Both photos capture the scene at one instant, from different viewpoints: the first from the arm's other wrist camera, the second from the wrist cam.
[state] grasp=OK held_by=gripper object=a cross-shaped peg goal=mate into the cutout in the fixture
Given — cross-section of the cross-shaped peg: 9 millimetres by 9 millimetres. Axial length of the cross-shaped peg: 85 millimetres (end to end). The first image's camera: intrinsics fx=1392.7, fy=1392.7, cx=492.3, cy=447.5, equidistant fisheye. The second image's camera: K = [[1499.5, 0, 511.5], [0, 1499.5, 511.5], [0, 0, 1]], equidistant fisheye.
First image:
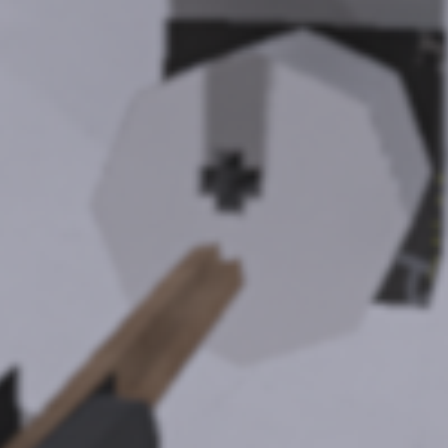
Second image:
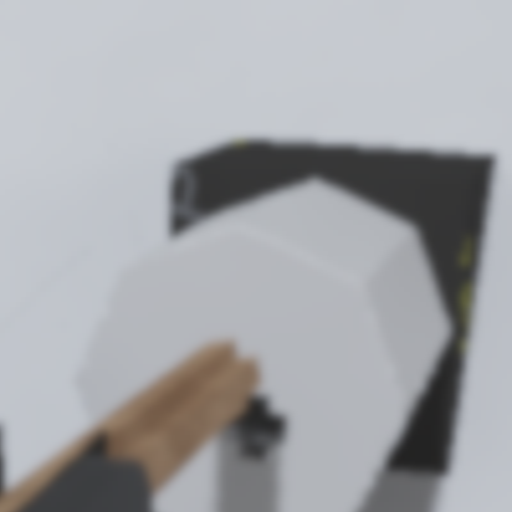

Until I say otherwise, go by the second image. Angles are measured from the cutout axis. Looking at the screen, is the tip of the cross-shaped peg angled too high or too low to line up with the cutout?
Too low

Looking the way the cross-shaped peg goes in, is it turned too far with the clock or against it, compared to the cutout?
Against it

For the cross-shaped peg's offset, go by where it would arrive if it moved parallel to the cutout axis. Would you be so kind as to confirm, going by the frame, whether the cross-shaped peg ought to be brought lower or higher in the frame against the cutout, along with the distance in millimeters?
Lower, 11 mm

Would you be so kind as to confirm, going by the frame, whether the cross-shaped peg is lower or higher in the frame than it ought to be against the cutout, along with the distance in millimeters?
Higher, 11 mm

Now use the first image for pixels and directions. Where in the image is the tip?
(212, 275)

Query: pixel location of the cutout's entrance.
(229, 181)

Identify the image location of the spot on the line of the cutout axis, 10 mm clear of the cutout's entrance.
(215, 193)

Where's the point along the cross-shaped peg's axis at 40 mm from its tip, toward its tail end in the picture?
(132, 372)

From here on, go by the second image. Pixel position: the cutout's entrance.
(252, 428)

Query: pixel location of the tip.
(227, 374)

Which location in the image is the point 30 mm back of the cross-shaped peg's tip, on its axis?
(160, 430)

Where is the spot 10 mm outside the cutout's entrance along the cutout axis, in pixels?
(234, 449)

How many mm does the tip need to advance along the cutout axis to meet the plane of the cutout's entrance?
13 mm

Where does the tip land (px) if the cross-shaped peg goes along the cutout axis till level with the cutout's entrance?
(251, 351)

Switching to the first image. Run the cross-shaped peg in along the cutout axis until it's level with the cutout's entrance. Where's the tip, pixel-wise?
(230, 255)
